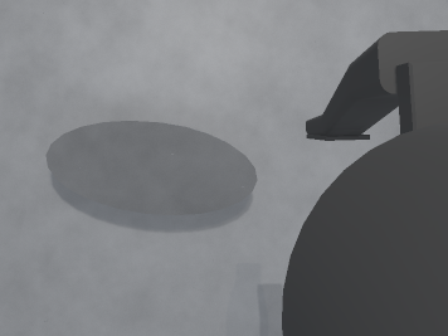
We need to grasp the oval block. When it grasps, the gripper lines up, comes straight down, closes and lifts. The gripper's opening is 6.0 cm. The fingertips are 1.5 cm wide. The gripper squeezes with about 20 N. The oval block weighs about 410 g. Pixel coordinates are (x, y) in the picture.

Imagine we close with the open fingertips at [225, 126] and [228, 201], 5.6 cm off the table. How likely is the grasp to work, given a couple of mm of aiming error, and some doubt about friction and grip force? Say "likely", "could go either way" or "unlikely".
unlikely
